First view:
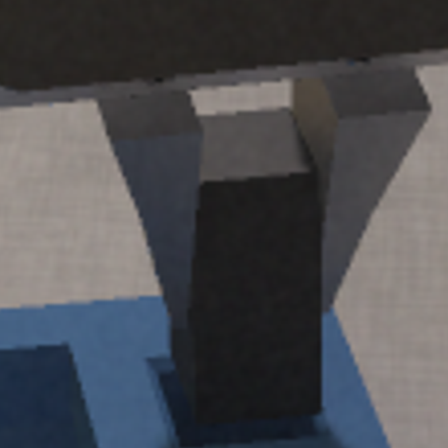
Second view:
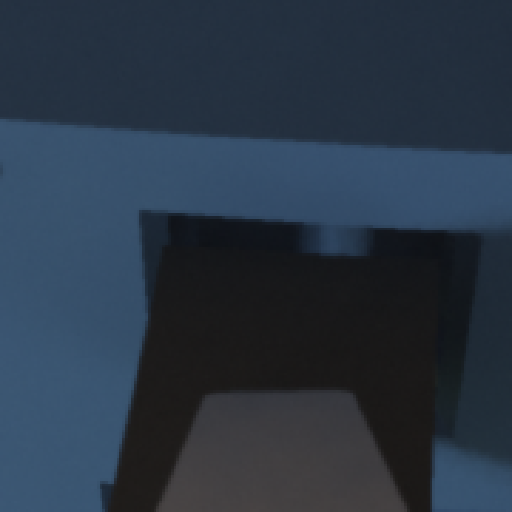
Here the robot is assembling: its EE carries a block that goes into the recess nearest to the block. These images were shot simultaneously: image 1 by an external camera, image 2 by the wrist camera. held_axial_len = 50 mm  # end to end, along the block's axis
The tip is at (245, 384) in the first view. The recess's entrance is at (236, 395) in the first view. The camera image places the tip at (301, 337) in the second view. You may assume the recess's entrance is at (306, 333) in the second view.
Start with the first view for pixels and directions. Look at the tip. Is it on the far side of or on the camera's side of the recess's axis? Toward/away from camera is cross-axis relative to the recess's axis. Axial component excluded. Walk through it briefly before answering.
The first view: tip at (245, 384), recess at (236, 395)
The second view: tip at (301, 337), recess at (306, 333)
Let g be the gap along the axis, d the offset away from the first view's camera, and s the offset to the right in the first view
s ≈ 1.7 mm
In the first view it looks 2.0 mm out along the axis: 0.82 g + 0.57 d = 2.0
In the second view it looks -0.4 mm across the axis (right is positive): -0.99 d + 0.14 s = -0.4
Solving: g = 2.0 mm, d = 0.6 mm
Answer: Far side
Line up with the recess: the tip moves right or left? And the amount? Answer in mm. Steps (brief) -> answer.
Tip at (245, 384), recess at (236, 395)
Gap along the axis ≈ 2.0 mm
Pushed straight in, it lands at (245, 393)
Its miss has a component of 9.4 px right
Scale that way ≈ 5.63 px/mm
Offset = 9.4 / 5.63 = 1.7 mm
Answer: 1.7 mm left
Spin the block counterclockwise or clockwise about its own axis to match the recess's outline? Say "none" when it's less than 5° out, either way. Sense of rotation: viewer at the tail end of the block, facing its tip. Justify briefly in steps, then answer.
Across its tip, its midline runs from (185, 390) to (305, 379)
Matched to the recess, that would run from (185, 389) to (305, 379)
So it's rolled about 1° counterclockwise
Answer: none
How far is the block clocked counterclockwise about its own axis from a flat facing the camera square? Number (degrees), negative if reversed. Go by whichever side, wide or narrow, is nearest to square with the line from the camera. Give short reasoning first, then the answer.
Across its tip, its midline runs from (185, 390) to (305, 379)
Square to the camera, that would run from (184, 383) to (306, 386)
So it's rolled about 12° counterclockwise
Answer: 12
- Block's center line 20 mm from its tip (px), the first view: (243, 290)
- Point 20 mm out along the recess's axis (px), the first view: (233, 301)
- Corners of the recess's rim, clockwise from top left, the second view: (163, 228), (456, 248), (433, 424), (175, 405)
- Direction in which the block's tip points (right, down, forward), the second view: [0.12, -0.54, 0.83]
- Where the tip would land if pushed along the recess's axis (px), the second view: (303, 320)
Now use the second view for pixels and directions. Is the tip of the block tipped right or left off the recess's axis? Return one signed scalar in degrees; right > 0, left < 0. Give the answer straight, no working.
0
